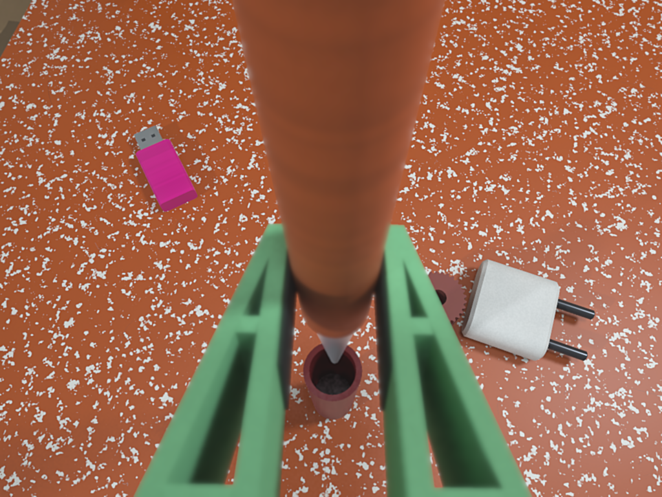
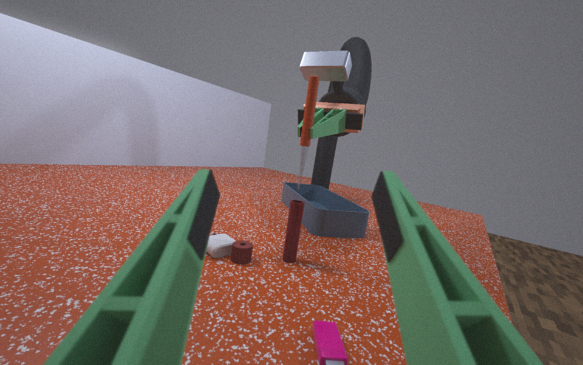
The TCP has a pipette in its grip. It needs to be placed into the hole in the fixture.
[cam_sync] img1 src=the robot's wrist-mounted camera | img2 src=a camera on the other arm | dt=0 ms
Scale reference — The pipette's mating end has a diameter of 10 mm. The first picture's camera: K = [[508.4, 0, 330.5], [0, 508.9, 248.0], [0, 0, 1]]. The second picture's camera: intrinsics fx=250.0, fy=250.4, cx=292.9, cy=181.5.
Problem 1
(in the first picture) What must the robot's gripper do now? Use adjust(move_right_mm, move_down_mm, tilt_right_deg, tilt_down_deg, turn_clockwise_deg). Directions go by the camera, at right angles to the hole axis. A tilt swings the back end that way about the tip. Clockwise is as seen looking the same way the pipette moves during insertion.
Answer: adjust(-0.6, 0.6, 0, 0, 0)
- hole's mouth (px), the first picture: [332, 370]
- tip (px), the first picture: [334, 359]
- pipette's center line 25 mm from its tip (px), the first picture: [334, 339]
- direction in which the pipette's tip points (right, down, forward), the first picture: [0.01, 0.38, 0.92]
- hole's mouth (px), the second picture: [297, 201]
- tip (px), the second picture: [298, 189]
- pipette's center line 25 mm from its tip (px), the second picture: [301, 168]
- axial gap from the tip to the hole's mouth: 14.7 mm
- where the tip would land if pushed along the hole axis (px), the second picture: [296, 201]
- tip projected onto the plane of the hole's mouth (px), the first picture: [334, 368]

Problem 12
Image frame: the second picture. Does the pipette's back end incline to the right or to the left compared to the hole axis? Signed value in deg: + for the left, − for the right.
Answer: 0
